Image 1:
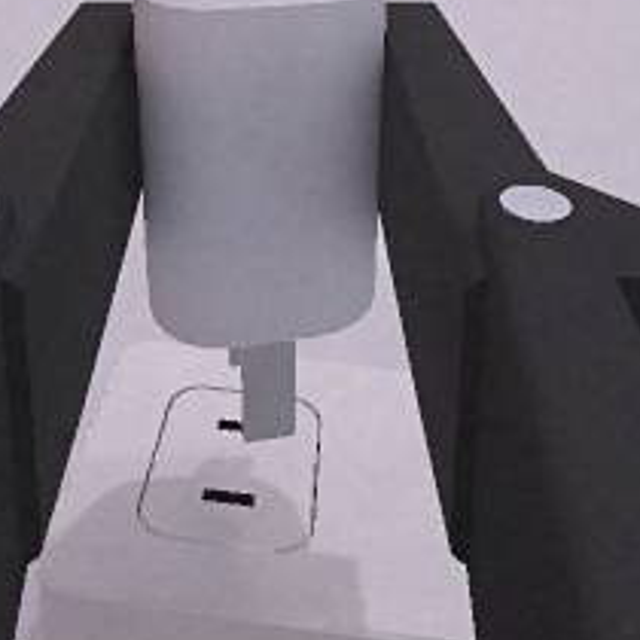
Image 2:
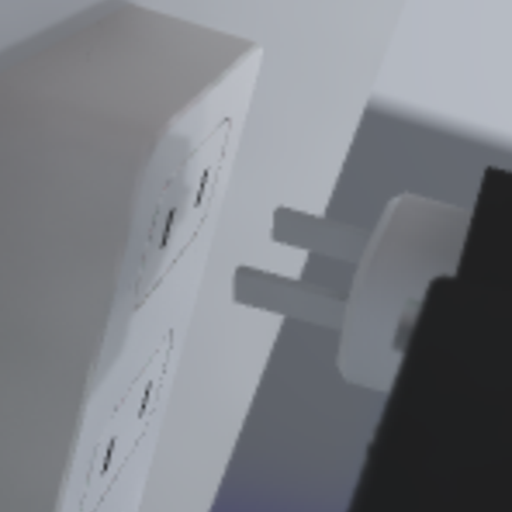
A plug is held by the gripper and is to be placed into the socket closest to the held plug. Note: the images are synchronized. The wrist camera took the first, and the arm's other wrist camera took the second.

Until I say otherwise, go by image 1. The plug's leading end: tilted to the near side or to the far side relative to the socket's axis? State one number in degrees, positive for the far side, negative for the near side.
6
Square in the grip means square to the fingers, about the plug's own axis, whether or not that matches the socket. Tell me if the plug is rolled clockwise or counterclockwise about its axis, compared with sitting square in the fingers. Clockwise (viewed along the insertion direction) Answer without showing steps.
counterclockwise
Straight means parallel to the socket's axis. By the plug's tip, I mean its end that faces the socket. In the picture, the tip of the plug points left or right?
right
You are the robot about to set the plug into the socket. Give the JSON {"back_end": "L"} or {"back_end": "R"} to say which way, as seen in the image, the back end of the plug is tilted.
{"back_end": "L"}
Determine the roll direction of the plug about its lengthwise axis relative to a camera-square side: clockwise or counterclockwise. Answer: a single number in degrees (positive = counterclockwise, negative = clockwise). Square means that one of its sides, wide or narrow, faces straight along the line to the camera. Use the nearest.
9
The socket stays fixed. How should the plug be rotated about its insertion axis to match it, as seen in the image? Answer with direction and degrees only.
clockwise 16 degrees
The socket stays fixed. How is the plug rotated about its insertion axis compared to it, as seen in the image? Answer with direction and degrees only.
counterclockwise 16 degrees
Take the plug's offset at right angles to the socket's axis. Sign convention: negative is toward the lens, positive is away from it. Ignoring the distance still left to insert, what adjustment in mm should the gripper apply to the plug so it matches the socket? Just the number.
2.2
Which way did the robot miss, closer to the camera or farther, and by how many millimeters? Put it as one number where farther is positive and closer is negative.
-2.2 mm
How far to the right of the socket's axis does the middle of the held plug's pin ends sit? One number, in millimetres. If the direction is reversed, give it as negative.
2.6
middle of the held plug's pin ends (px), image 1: [259, 397]
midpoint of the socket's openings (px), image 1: [235, 460]
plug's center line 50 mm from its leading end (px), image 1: [257, 43]
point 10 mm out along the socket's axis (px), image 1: [239, 395]
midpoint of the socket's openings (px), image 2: [185, 207]
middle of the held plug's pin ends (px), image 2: [255, 251]
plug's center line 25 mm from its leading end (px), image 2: [417, 295]
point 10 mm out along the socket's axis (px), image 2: [253, 225]
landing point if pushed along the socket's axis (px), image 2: [175, 230]
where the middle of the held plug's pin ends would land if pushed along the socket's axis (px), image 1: [254, 474]
